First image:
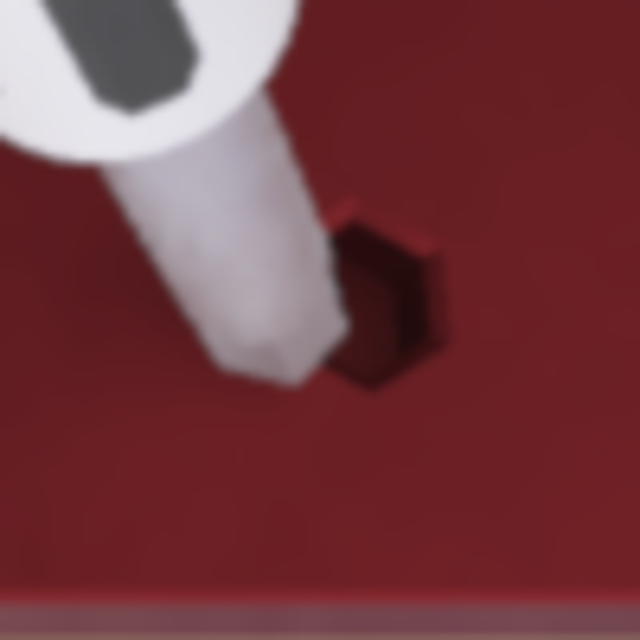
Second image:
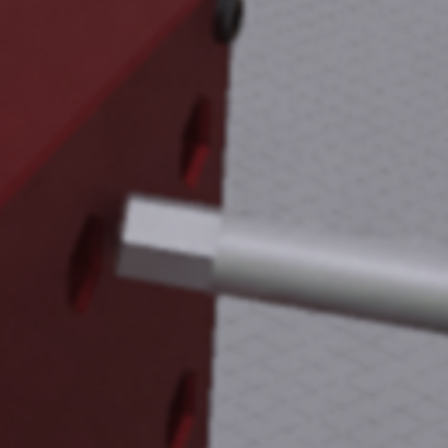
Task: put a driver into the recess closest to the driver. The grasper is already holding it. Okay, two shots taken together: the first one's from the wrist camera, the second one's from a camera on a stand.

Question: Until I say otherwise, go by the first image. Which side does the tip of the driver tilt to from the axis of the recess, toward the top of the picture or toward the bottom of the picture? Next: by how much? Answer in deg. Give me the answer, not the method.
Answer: 7° down
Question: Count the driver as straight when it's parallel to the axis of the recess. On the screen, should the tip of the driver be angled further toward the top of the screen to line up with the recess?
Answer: Yes
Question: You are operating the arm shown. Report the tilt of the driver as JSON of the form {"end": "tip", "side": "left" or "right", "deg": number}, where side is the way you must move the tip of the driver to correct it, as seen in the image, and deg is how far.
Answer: {"end": "tip", "side": "left", "deg": 17}
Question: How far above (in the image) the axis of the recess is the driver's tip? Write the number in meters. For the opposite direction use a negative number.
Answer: -0.001
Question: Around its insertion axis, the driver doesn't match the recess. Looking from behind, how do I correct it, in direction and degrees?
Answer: Clockwise by 12°
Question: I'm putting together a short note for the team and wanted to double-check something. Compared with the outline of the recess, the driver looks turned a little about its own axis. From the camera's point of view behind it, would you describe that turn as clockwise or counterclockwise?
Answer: Counterclockwise
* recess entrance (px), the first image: (362, 294)
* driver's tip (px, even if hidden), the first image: (274, 313)
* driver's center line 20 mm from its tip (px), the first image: (223, 211)
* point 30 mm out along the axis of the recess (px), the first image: (474, 193)
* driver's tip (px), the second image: (118, 233)
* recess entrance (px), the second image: (85, 265)
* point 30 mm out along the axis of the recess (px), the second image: (366, 322)
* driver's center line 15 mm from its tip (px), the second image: (261, 258)
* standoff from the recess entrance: 0.001 m
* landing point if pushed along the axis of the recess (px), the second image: (106, 230)
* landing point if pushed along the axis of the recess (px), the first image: (270, 317)
